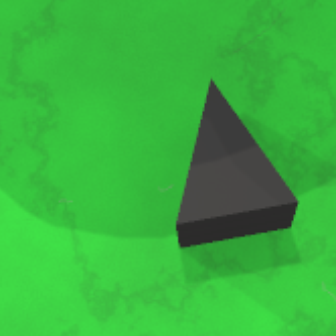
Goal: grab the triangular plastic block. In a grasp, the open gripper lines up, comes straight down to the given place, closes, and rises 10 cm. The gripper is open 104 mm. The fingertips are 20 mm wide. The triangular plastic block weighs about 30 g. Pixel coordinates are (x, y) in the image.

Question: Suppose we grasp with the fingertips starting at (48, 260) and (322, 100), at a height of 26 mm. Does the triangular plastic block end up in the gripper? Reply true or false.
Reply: true
